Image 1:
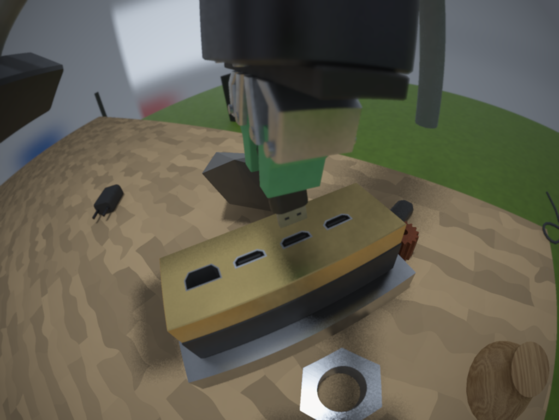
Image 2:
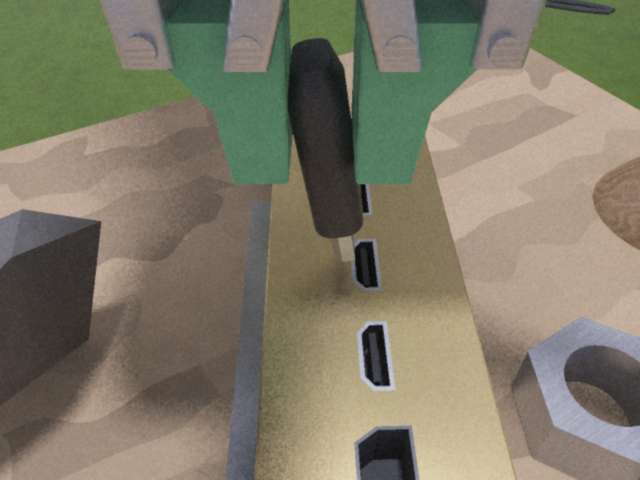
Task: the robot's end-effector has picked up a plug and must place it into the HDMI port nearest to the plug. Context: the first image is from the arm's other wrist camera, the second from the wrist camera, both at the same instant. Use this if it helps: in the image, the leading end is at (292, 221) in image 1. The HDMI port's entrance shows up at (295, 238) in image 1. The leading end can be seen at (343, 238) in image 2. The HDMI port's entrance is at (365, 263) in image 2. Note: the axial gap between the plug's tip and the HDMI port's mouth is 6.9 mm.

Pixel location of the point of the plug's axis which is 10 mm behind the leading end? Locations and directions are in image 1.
(289, 203)
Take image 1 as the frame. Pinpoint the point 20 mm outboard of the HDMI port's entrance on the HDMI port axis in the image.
(291, 207)
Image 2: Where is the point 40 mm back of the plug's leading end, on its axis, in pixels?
(315, 79)
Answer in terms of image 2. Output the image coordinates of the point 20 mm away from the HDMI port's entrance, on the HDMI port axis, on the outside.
(369, 199)
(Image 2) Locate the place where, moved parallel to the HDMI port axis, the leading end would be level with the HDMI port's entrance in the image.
(343, 259)
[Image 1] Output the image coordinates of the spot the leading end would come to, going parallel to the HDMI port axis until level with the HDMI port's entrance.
(293, 231)
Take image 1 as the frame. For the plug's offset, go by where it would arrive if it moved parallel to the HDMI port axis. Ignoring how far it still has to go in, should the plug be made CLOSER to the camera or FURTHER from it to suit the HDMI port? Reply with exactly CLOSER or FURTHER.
CLOSER
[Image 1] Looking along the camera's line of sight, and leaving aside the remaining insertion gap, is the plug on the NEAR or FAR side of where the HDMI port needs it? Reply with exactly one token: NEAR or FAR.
FAR
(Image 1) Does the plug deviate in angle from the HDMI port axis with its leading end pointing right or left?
right
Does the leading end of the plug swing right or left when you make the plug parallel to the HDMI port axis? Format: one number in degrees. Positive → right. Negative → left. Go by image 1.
-3
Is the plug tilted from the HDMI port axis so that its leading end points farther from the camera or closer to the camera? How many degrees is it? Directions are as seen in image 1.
closer, 8 degrees
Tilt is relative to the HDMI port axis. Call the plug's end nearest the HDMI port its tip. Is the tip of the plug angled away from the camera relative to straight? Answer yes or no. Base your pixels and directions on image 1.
no
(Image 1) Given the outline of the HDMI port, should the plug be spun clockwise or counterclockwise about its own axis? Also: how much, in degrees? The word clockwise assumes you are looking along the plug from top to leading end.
counterclockwise, 1 degree
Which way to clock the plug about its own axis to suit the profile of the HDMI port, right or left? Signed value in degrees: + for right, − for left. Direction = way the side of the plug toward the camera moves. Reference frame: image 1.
1
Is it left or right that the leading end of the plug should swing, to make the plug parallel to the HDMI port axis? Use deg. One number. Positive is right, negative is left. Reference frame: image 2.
-8
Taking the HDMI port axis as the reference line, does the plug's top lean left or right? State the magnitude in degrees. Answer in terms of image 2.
left, 8 degrees
